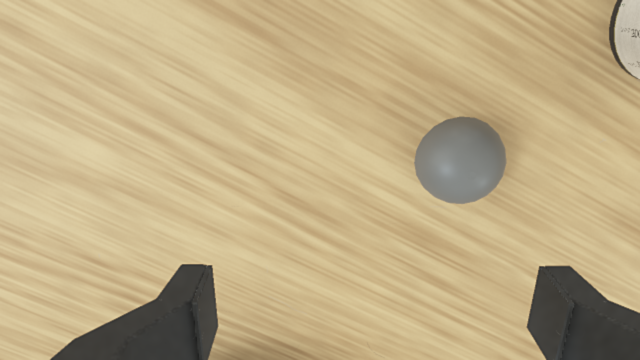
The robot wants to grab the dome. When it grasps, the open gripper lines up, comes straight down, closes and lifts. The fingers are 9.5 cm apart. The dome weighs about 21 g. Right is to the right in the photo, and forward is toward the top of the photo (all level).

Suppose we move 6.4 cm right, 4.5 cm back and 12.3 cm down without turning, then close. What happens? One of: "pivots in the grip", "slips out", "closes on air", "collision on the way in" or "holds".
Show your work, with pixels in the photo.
Open fingertips: (377, 232) and (541, 232)
Their height above the table: 1.6 cm
Way in: clear.
Between the pads: nothing. They close 0.8 cm to the side of it.
Answer: closes on air
